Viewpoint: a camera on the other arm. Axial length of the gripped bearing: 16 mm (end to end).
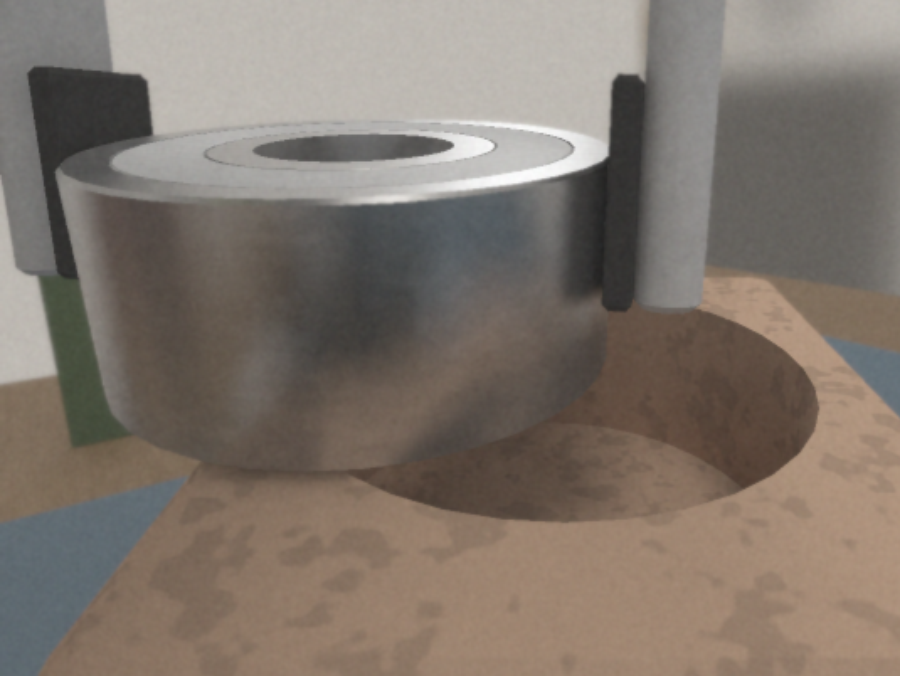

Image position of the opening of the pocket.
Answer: (554, 368)

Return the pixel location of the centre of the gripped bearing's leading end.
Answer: (372, 341)

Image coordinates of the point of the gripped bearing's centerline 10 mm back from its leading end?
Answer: (362, 225)

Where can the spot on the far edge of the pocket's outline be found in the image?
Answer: (529, 288)

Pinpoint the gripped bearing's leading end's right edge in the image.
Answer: (601, 333)

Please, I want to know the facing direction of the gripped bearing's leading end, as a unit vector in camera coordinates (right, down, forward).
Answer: [0.00, 0.94, 0.35]

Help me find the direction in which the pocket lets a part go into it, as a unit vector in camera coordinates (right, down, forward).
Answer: [0.00, 0.94, 0.35]

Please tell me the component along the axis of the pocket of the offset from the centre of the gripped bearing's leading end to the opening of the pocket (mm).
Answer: 0.9

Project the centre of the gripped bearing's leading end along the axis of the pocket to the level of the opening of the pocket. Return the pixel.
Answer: (373, 351)

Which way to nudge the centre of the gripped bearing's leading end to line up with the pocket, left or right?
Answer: right

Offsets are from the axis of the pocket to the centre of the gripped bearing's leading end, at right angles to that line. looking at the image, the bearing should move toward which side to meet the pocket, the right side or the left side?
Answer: the right side

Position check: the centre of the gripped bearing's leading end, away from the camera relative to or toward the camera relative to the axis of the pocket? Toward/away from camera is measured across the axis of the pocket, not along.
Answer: away

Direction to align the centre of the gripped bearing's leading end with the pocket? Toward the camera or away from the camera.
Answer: toward

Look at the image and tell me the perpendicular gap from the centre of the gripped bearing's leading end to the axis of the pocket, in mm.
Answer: 15.6
